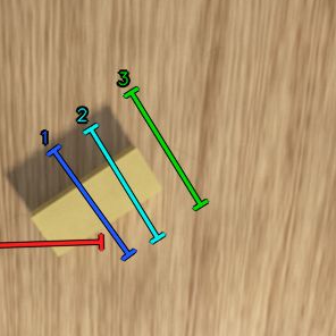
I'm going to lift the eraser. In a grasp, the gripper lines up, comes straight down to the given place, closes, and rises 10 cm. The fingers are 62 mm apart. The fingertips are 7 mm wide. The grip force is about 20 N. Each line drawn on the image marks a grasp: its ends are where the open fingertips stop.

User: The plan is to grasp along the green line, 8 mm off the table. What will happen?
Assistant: The fingers miss it, and close on air.
